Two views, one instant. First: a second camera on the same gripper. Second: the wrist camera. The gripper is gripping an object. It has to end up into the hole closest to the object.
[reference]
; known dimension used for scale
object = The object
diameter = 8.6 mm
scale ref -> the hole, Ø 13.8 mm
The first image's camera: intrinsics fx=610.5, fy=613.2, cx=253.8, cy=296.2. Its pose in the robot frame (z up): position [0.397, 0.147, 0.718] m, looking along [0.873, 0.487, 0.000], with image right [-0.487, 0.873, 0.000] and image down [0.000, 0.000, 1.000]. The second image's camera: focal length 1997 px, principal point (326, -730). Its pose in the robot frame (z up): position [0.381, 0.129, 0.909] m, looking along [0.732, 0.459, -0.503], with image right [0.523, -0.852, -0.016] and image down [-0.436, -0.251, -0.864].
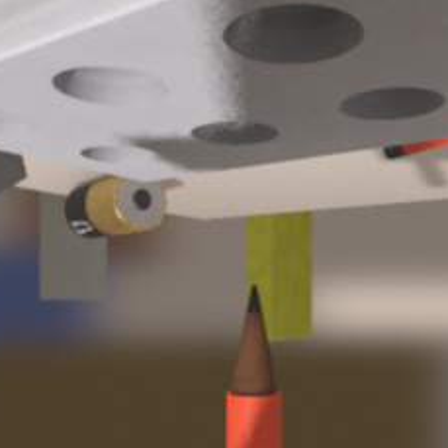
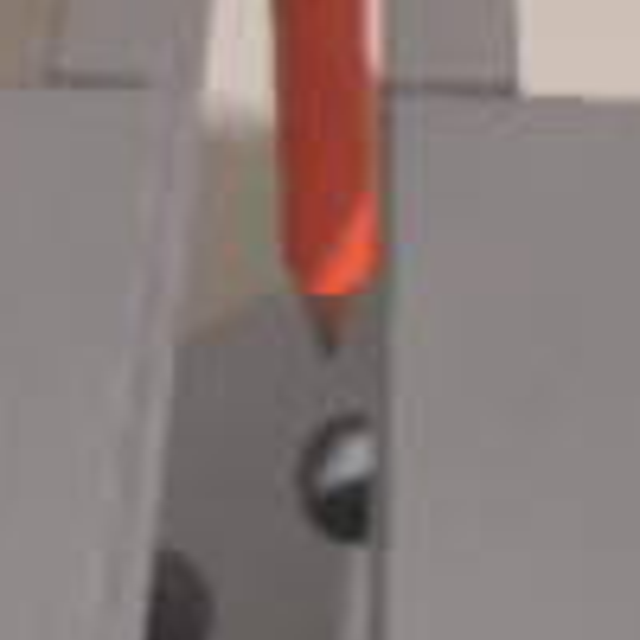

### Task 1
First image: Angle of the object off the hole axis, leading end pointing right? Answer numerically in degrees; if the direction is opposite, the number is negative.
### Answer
0

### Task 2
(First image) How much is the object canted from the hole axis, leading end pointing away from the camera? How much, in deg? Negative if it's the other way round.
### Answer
0

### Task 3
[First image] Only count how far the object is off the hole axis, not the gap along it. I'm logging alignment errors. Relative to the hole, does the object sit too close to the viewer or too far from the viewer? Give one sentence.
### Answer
It sits too close to the viewer.
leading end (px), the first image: (254, 285)
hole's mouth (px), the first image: (235, 134)
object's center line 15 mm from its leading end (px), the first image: (254, 382)
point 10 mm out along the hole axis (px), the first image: (235, 198)
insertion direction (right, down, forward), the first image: [0.00, -1.00, 0.00]
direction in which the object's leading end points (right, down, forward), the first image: [0.00, -1.00, 0.00]
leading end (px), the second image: (328, 354)
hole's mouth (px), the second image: (360, 477)
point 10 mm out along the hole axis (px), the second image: (359, 423)
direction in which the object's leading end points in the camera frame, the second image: [0.02, 0.86, 0.50]
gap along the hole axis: 23.5 mm
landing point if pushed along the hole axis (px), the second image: (331, 486)
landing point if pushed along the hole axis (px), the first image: (254, 132)
